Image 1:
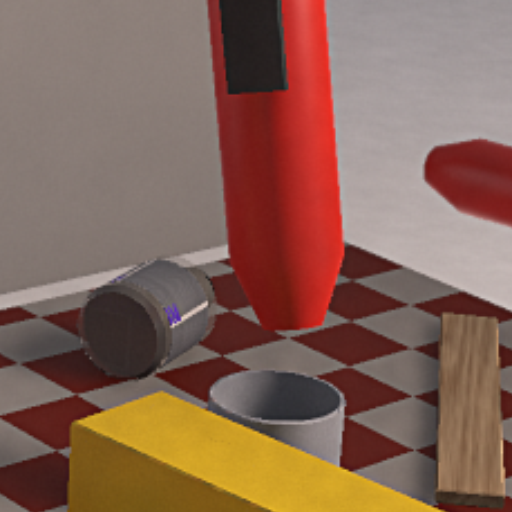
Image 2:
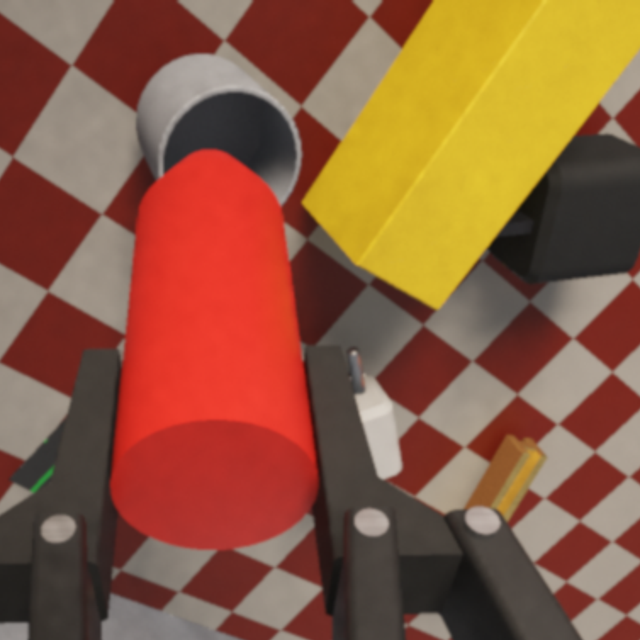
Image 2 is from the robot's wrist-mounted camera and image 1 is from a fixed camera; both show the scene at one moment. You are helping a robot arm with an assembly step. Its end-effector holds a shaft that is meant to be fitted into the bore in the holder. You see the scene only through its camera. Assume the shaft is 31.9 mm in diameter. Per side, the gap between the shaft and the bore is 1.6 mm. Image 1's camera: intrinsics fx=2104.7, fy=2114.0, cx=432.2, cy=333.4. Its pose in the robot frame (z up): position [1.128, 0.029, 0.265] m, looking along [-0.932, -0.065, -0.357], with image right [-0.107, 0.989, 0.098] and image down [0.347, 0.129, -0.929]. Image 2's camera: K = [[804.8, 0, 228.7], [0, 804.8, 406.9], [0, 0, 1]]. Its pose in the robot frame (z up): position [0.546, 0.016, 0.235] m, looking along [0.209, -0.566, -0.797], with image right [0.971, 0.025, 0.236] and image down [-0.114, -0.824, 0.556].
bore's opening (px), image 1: (277, 395)
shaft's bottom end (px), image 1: (292, 326)
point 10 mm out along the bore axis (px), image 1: (280, 361)
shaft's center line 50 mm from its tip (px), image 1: (277, 145)
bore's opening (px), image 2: (230, 163)
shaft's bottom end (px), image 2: (209, 183)
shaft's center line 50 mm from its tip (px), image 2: (211, 319)
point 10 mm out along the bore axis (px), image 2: (240, 176)
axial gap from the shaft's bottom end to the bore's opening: 17.2 mm
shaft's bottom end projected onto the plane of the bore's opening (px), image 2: (194, 160)
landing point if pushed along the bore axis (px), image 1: (288, 383)
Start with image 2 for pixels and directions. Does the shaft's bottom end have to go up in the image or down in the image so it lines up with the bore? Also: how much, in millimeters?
down, 1.6 mm
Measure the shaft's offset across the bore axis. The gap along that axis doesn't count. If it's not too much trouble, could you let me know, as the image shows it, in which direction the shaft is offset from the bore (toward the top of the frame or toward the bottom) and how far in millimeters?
Toward the top of the frame, 1.6 mm
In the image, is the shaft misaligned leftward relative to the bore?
Yes
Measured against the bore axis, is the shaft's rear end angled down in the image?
yes
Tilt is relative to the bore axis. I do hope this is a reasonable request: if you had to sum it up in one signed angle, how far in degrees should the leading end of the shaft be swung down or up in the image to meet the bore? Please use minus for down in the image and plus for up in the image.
-11°
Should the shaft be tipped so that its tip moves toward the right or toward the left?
Its tip should move toward the left.
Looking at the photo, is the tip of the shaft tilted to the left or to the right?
To the right.
